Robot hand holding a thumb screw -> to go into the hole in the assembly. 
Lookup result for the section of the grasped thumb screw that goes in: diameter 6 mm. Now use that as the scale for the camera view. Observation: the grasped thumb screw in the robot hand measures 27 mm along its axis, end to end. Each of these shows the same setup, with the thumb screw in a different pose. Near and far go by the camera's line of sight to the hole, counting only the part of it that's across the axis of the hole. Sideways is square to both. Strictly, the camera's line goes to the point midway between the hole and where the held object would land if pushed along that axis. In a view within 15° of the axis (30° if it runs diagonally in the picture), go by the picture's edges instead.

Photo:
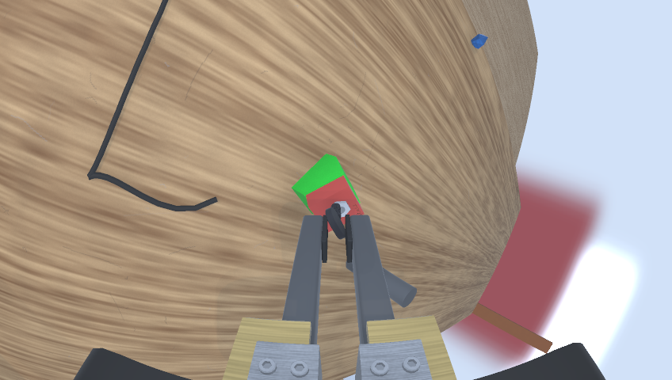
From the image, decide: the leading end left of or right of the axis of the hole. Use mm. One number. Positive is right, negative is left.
-1.8
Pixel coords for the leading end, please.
[335, 207]

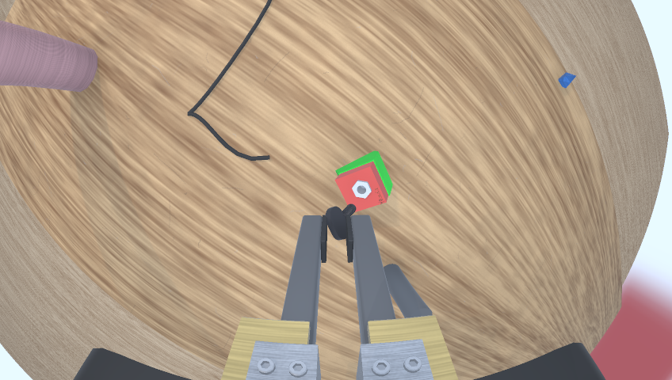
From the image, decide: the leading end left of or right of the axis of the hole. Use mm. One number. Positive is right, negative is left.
0.0
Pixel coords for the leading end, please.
[351, 207]

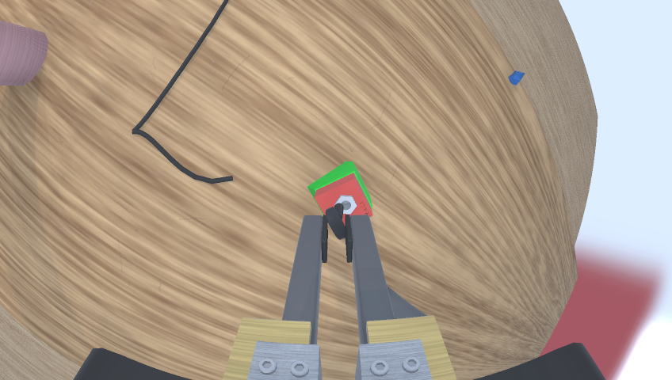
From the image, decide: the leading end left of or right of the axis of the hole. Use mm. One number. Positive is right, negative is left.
-4.2
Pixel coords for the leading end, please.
[339, 207]

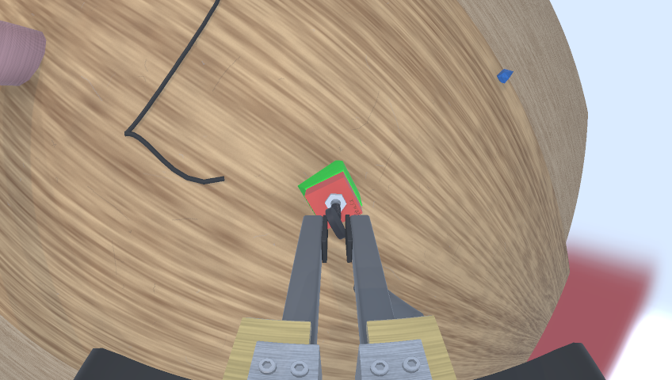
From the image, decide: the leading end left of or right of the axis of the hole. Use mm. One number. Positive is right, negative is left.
0.0
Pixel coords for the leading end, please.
[335, 207]

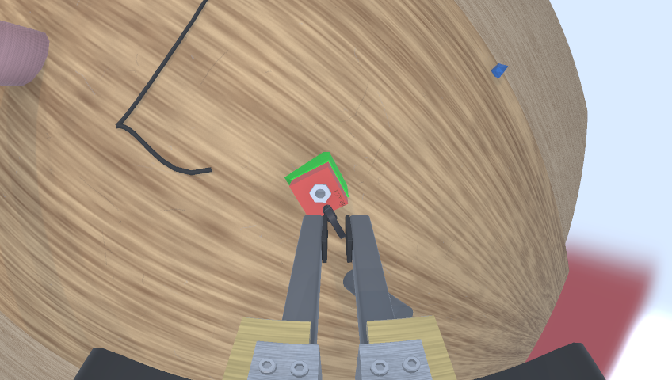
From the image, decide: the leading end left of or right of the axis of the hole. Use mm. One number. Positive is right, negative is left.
4.9
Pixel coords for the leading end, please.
[326, 208]

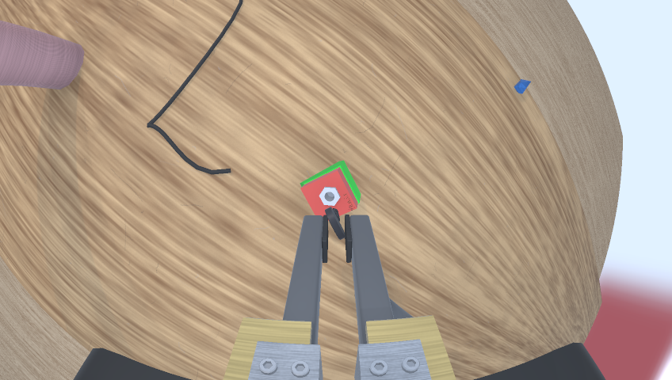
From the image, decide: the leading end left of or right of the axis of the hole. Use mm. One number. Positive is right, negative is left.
6.7
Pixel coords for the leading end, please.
[333, 212]

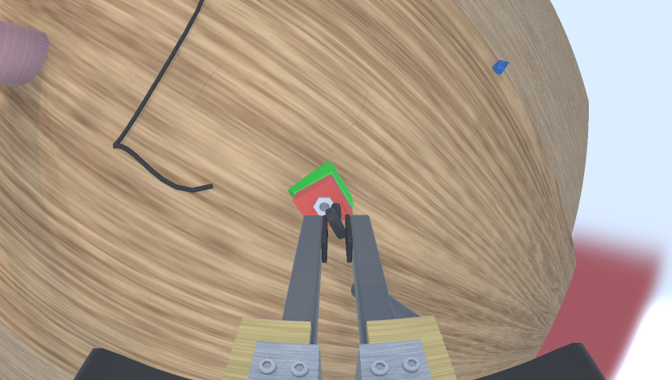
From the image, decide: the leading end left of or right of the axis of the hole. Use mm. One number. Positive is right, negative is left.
6.9
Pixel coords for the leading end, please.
[335, 207]

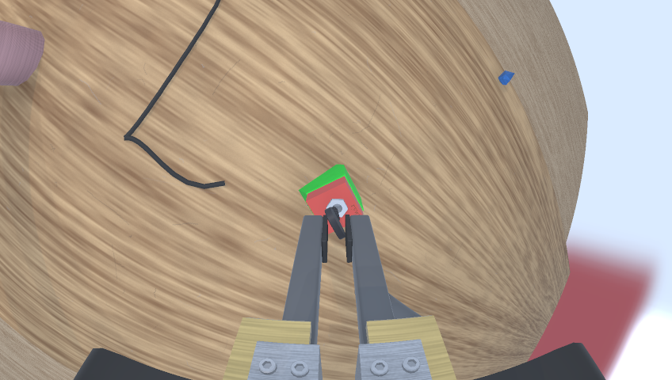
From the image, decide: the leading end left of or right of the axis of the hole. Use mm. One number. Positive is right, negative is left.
-2.5
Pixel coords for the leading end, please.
[333, 211]
